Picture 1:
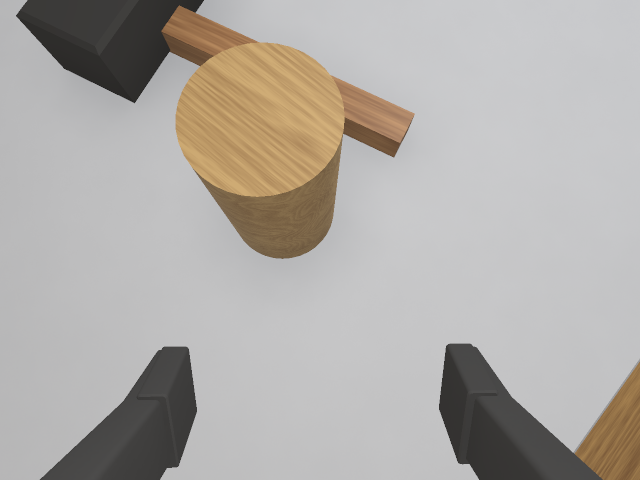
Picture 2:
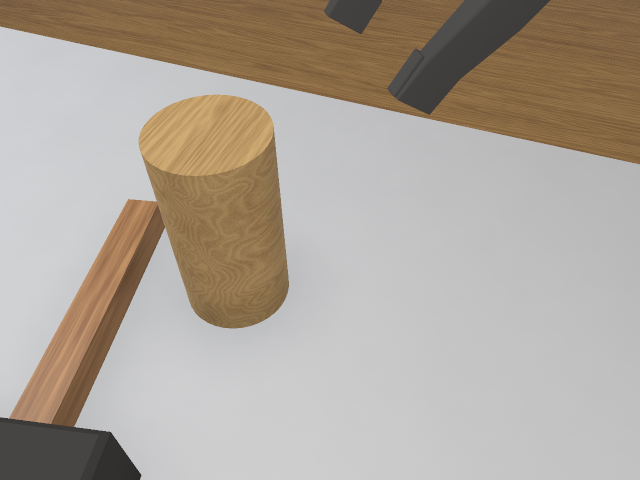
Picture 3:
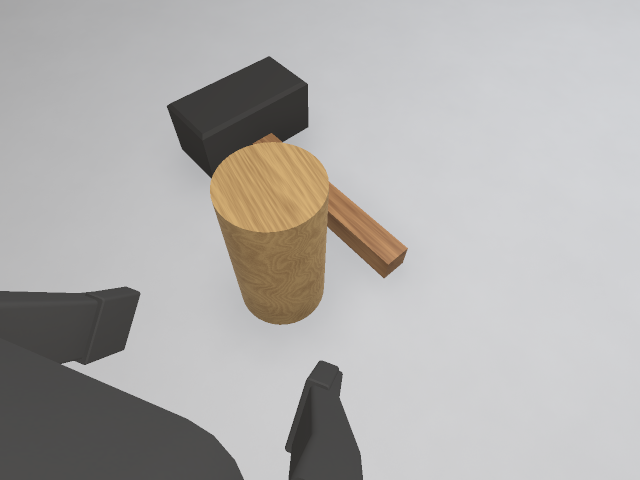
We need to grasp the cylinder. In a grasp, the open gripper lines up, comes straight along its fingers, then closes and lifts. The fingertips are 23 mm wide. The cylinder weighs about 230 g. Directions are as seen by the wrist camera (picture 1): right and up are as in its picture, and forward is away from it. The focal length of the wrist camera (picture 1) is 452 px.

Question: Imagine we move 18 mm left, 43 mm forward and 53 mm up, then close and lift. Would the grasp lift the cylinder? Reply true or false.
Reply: false
